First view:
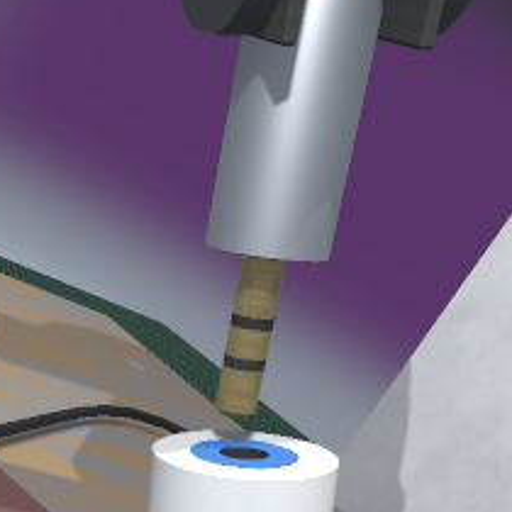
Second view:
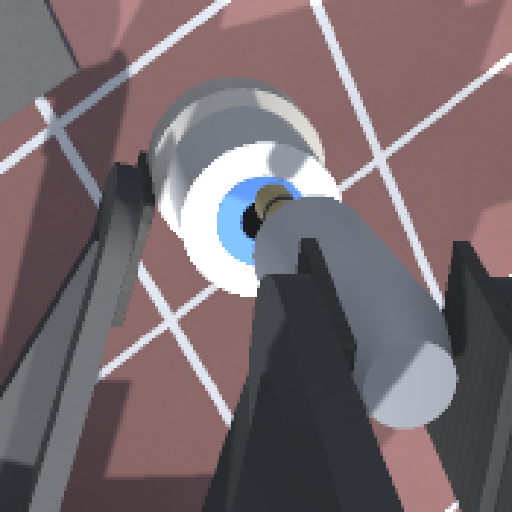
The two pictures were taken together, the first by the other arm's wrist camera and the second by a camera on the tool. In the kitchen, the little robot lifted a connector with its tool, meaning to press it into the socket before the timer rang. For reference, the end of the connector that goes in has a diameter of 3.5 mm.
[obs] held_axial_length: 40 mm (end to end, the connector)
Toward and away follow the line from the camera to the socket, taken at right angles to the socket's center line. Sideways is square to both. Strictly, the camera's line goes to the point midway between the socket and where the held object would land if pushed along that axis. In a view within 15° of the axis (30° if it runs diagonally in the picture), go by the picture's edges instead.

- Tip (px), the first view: (234, 414)
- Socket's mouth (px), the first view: (244, 453)
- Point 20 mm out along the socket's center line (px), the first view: (270, 211)
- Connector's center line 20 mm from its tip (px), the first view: (280, 175)
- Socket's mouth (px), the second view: (262, 221)
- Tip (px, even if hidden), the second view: (271, 199)
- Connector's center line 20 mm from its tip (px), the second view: (330, 278)
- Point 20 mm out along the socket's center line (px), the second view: (300, 294)
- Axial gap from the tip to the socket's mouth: 2.7 mm
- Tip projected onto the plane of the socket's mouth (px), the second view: (266, 191)
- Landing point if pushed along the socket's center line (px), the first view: (231, 444)
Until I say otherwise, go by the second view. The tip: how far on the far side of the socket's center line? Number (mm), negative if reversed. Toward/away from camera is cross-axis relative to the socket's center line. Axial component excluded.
-2.5
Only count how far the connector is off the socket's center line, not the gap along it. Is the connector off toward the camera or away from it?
toward
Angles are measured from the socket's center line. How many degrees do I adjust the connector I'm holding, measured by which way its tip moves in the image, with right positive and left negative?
3°
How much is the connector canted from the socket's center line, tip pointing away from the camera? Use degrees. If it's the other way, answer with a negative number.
-4
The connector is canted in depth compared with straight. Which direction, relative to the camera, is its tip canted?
Toward the camera
